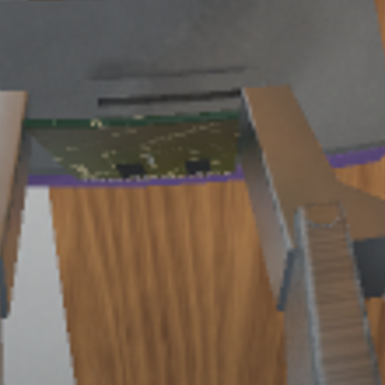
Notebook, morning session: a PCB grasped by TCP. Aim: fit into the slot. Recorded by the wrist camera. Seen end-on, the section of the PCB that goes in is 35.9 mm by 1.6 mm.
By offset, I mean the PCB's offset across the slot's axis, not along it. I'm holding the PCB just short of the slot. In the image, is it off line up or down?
down
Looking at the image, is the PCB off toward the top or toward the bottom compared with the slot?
It's off toward the bottom of the image.
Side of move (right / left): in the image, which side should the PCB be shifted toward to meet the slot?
Right
